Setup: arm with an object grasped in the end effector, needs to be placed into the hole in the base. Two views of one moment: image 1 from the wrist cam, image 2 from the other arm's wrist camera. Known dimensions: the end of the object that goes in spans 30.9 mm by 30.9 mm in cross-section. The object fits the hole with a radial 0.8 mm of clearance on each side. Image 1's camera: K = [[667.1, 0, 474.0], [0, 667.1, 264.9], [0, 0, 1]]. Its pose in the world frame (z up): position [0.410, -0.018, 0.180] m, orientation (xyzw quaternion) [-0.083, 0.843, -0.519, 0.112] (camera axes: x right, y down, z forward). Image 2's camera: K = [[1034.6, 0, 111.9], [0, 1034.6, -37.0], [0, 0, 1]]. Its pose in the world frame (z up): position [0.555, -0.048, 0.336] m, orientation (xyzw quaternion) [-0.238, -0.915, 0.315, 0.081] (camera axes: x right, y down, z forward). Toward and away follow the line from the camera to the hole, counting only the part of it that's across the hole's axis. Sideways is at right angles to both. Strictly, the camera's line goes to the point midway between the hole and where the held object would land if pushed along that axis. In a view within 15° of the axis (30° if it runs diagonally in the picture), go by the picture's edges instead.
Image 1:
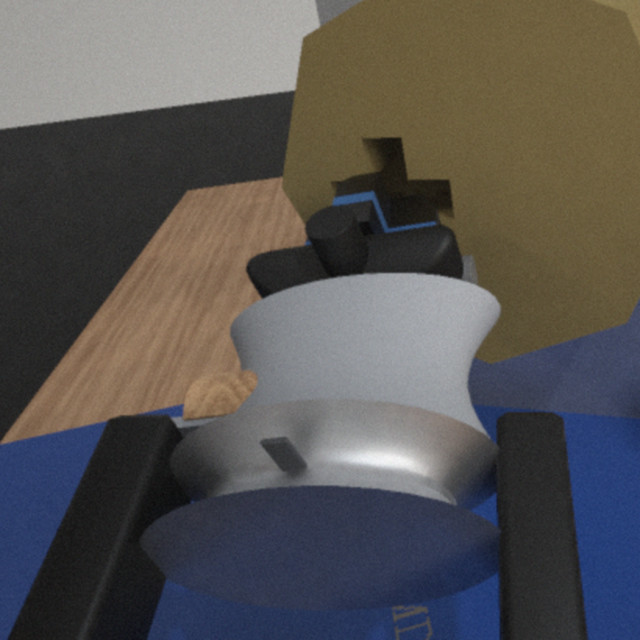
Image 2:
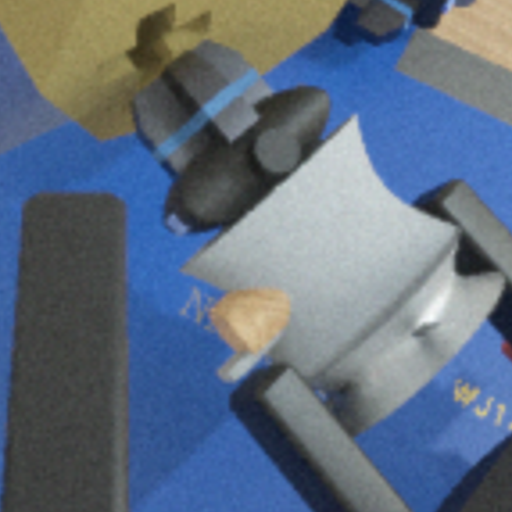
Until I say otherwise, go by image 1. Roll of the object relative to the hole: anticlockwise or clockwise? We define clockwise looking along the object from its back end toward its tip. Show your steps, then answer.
Across its tip, its midline runs from [335, 218] to [426, 203]
Matched to the hole, that would run from [334, 216] to [427, 206]
So it's rolled about 3° anticlockwise
Final answer: Anticlockwise
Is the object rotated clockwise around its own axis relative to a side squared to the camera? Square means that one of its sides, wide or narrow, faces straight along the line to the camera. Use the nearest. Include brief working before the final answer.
Across its tip, its midline runs from [335, 218] to [426, 203]
Square to the camera, that would run from [333, 203] to [427, 219]
So it's rolled about 24° anticlockwise
Final answer: No
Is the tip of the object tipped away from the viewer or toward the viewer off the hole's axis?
Toward
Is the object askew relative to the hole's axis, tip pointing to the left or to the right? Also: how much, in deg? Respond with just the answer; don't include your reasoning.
Left, 22°
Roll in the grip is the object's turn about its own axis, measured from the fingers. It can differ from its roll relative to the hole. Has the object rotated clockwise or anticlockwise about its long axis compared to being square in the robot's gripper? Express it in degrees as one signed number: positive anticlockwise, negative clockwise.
+11
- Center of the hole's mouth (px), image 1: [391, 199]
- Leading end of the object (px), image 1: [380, 211]
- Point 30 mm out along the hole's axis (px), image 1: [341, 249]
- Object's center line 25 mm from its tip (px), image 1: [369, 283]
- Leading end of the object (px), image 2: [167, 70]
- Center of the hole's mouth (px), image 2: [154, 48]
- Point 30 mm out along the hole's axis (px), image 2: [220, 143]
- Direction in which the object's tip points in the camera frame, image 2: [-0.64, -0.74, 0.19]
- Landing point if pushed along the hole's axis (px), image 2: [153, 50]
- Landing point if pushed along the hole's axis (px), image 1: [390, 201]
